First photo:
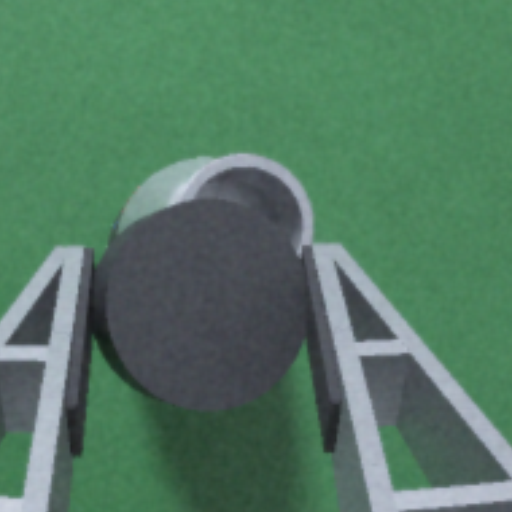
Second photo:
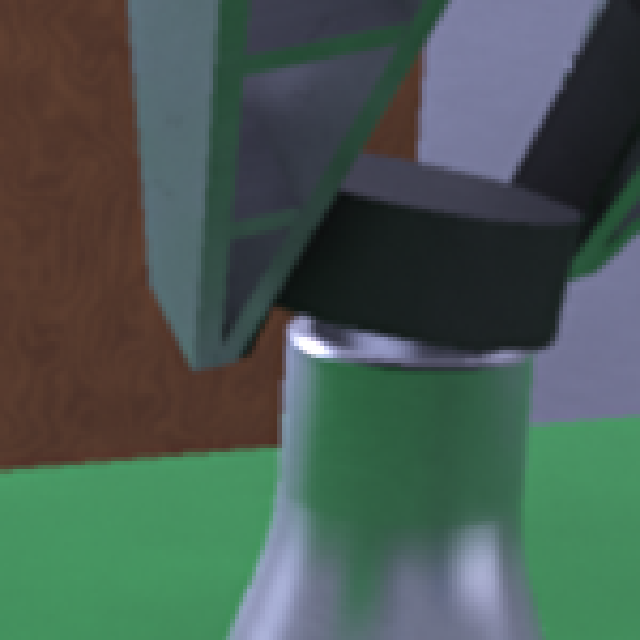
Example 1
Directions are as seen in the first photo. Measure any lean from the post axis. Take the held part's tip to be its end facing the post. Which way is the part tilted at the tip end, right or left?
Left
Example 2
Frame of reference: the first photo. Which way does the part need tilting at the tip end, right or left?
Right
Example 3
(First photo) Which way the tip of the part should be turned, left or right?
It should be turned to the right.
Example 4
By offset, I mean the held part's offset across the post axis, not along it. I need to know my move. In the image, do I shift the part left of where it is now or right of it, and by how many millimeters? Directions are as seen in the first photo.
Right of it, 10.2 mm
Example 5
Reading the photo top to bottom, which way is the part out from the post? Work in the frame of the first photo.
Toward the bottom
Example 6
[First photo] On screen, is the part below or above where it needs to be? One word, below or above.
below
